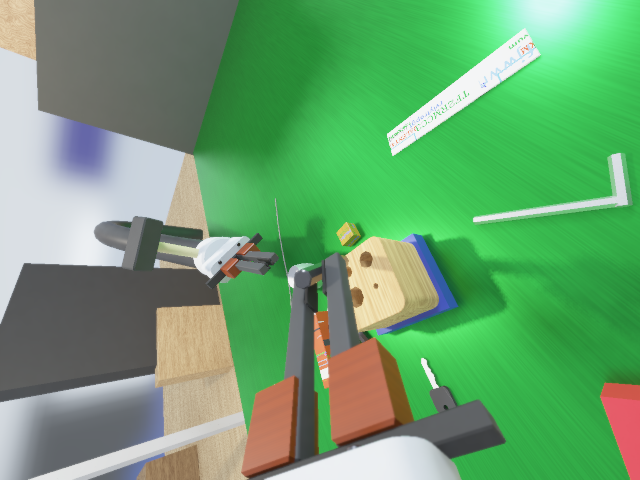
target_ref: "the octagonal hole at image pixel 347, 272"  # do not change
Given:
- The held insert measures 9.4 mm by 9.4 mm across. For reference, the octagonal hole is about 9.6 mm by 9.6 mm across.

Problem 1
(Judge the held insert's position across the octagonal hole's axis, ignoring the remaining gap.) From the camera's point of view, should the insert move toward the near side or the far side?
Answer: Toward the far side.
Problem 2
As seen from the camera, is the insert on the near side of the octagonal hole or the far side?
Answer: near
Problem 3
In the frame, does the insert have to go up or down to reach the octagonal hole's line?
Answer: It has to go down in the frame.
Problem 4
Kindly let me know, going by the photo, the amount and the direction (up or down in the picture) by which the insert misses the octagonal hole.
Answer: Up, 8.8 mm
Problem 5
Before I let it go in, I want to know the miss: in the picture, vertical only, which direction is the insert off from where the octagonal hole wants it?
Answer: Up
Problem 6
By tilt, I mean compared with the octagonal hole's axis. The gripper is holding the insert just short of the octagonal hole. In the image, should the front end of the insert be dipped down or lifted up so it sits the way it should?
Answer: down
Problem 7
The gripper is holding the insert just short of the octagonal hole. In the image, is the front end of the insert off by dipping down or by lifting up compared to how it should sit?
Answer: up
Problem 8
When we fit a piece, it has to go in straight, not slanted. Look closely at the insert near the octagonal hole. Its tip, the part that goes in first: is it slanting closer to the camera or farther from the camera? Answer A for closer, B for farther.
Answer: B
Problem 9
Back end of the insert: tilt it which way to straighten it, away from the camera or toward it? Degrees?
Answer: Away from the camera, 32°
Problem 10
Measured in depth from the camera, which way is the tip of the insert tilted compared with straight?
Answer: Away from the camera
